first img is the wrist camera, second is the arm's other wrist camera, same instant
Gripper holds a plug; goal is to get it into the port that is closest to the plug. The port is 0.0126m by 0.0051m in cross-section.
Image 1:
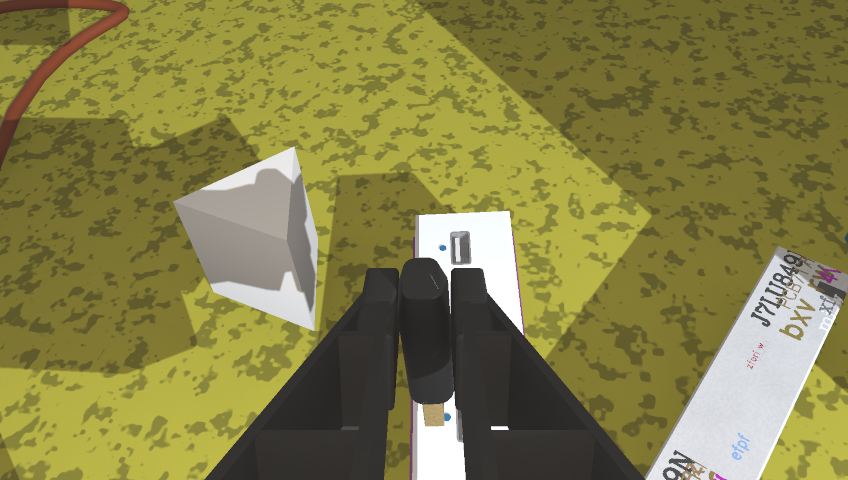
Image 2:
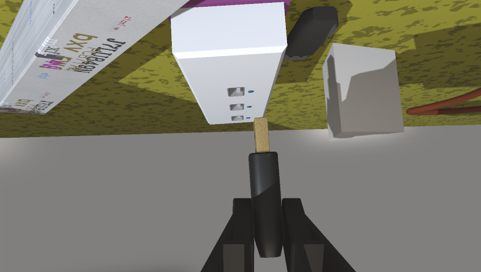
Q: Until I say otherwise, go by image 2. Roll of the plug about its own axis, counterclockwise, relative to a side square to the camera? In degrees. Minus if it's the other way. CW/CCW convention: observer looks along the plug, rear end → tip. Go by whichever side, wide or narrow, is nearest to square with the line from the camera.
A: -3

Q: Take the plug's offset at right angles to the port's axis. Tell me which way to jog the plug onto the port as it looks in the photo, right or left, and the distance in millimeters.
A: Left, 7.9 millimeters

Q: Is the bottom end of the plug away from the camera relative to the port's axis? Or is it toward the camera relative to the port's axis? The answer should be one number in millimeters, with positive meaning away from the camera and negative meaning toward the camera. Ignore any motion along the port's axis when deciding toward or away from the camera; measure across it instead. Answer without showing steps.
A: -2.2

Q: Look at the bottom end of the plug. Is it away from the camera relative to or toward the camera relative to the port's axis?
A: Toward
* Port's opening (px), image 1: (468, 417)
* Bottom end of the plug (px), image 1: (434, 403)
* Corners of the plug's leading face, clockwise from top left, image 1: (425, 381), (443, 381), (444, 426), (425, 427)
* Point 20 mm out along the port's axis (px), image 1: (466, 373)
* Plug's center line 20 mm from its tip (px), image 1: (429, 356)
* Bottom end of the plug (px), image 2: (260, 120)
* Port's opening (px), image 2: (236, 92)
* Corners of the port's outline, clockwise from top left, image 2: (228, 88), (243, 87), (242, 95), (229, 96)
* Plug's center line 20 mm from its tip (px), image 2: (264, 176)
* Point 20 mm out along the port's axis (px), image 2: (239, 146)
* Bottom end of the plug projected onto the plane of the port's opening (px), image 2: (257, 89)
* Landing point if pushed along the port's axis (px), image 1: (437, 426)
